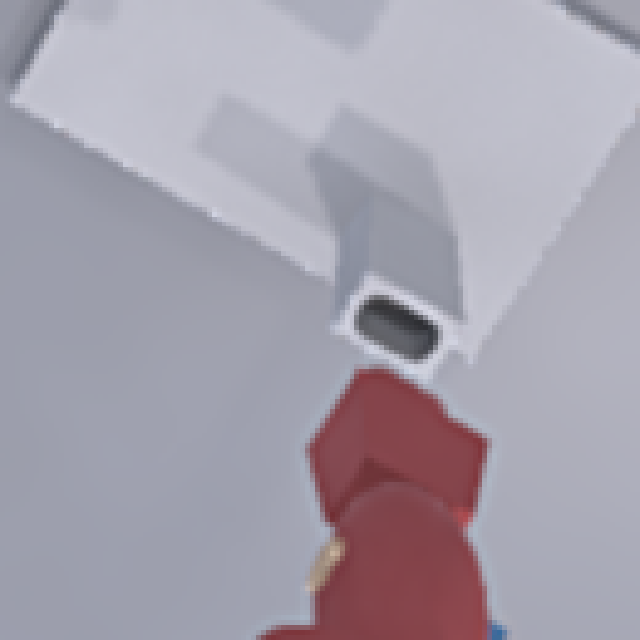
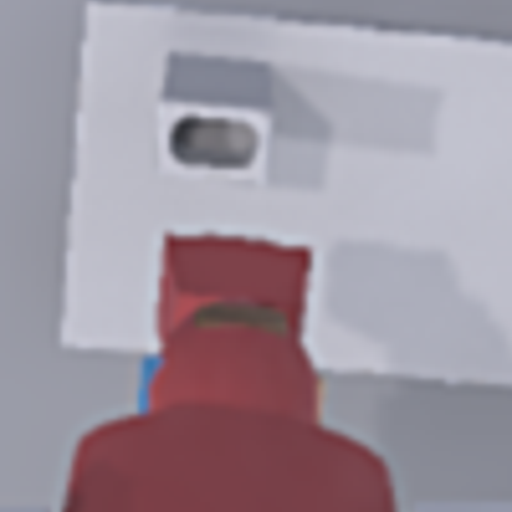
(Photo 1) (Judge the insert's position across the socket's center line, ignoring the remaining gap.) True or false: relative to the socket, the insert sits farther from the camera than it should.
False
